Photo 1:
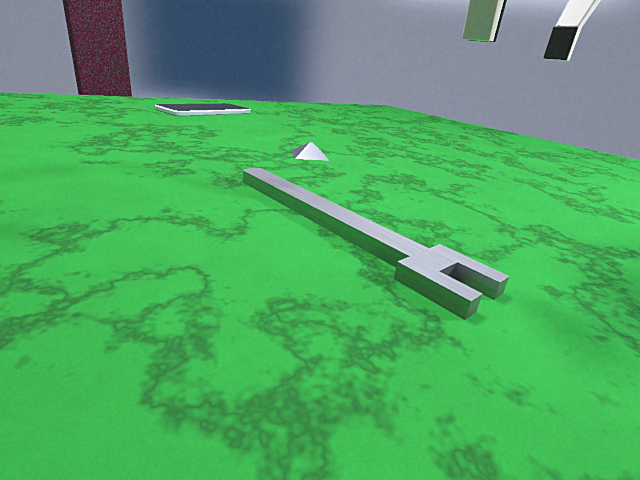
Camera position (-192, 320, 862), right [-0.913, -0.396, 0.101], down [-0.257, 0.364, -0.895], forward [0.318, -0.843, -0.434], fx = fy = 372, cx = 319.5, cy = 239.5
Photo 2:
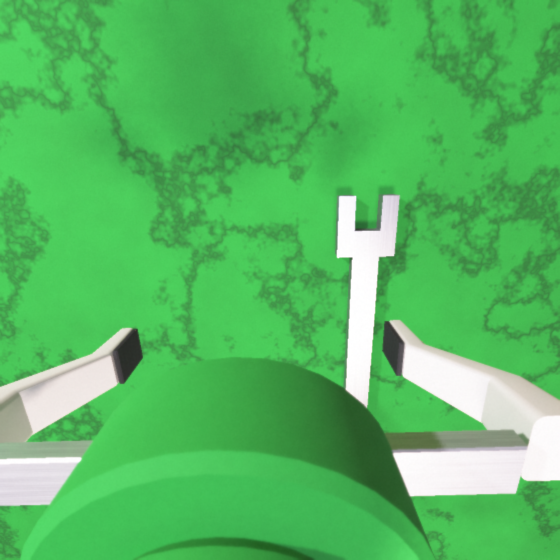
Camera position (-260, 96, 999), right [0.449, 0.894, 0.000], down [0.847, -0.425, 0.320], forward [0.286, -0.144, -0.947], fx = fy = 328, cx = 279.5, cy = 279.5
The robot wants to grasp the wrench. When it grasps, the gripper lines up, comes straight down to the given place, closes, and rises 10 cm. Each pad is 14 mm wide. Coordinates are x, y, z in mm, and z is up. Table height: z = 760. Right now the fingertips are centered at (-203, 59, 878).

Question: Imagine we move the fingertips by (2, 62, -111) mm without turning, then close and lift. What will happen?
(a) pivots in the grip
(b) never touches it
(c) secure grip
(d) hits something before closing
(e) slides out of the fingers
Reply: a
